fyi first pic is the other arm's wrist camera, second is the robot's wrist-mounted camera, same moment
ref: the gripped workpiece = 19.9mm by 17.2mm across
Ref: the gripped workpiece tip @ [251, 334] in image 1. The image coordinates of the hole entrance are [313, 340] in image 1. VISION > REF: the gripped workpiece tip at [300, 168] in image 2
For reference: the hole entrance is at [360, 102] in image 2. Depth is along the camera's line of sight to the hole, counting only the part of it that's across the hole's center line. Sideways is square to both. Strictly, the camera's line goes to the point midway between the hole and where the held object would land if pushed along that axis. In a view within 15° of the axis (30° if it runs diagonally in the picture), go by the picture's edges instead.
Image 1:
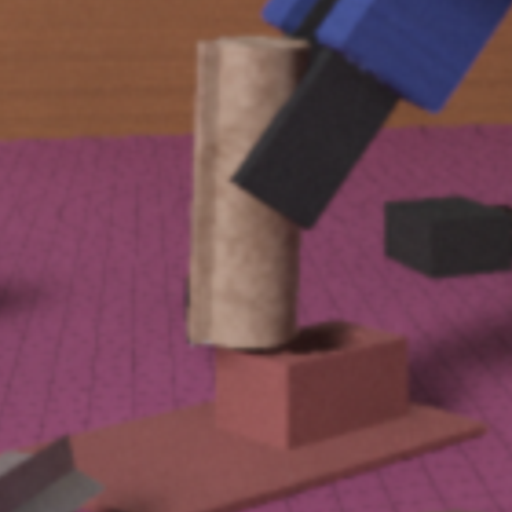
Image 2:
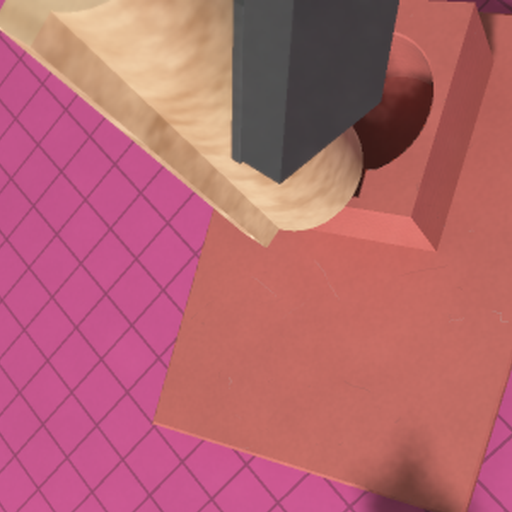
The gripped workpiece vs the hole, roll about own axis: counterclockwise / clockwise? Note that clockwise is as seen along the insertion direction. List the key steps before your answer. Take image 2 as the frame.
Across its tip, its midline runs from [260, 231] to [342, 104]
Matched to the hole, that would run from [280, 239] to [321, 97]
So it's rolled about 19° clockwise
Final answer: clockwise
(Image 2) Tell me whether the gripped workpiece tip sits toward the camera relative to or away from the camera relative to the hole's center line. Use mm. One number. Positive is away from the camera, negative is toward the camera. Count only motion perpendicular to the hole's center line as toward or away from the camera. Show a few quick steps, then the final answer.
Image 2: tip at [300, 168], hole at [360, 102]
Image 1: tip at [251, 334], hole at [313, 340]
Let g be the gap along the axis, d the offset away from image 2's camera, and s the offset to the right in image 2
s ≈ -11.5 mm
In image 2 it looks -2.0 mm out along the axis: 0.52 g + 0.85 d + 0.07 s = -2.0
In image 1 it looks 1.9 mm out along the axis: 0.97 g + 0.24 d = 1.9
Solving: g = 2.7 mm, d = -3.1 mm
Final answer: -3.1
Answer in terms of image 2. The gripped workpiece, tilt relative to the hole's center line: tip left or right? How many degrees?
left, 2°
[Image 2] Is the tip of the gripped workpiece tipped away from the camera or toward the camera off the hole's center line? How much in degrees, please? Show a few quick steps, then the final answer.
If it were straight, the gripped workpiece would be seen about 31° from end-on
It's seen about 27° from end-on
Its top leans 31 - 27 = 4° toward the camera, so its tip points away from the camera
Final answer: away, 4°
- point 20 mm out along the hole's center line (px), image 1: [312, 239]
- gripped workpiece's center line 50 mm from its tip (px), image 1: [260, 76]
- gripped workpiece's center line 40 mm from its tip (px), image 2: [177, 14]
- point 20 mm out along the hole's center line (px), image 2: [310, 25]
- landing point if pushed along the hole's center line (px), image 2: [307, 175]
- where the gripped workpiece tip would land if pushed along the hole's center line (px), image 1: [251, 347]
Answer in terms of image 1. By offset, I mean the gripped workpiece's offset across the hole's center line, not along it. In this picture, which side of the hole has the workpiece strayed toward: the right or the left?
It has strayed toward the left.
